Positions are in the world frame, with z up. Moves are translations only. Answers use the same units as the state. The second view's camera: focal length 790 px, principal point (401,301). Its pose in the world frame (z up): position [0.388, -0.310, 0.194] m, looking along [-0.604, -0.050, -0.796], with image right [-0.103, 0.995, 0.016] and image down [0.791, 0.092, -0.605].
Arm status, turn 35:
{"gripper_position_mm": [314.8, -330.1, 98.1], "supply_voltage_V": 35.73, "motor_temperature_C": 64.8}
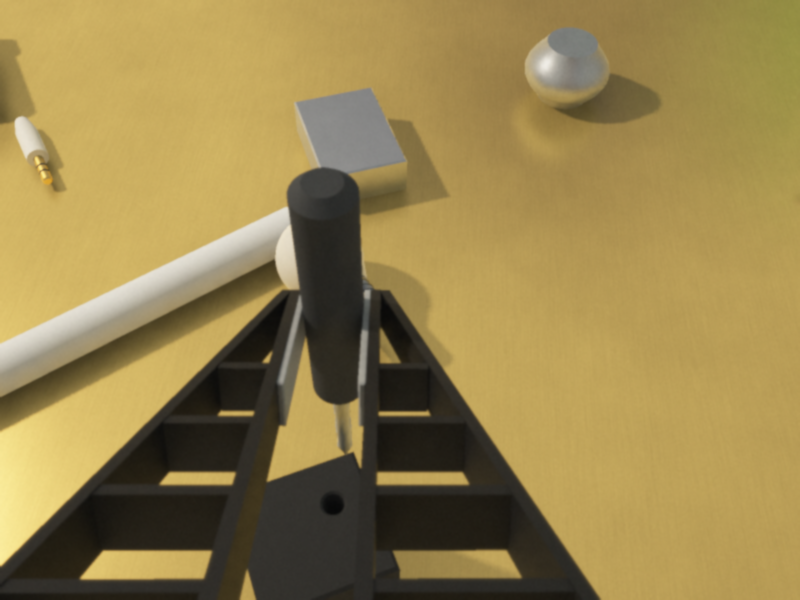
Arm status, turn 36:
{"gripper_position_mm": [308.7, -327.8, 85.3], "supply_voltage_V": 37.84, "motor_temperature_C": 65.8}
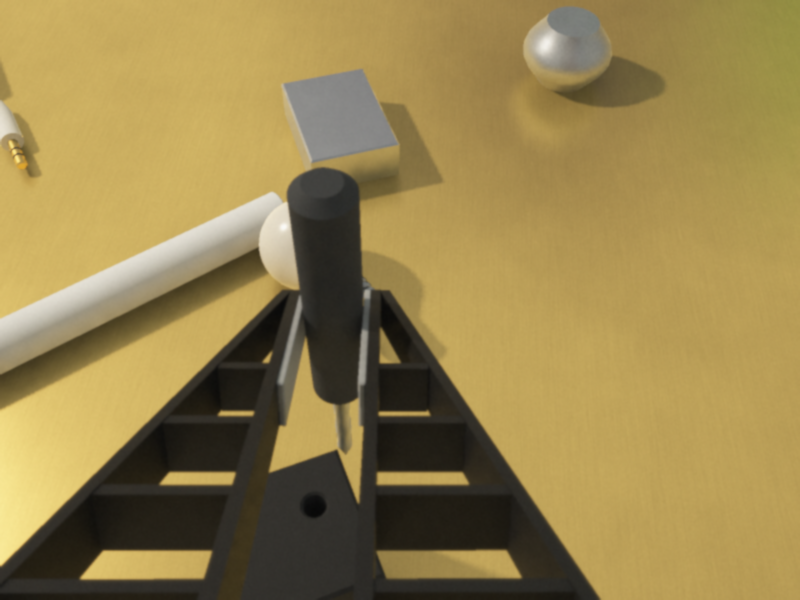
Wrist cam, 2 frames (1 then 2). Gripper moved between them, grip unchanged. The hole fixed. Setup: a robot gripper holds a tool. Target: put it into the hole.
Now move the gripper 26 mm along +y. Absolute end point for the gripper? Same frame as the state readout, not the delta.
[308.7, -301.8, 85.3]
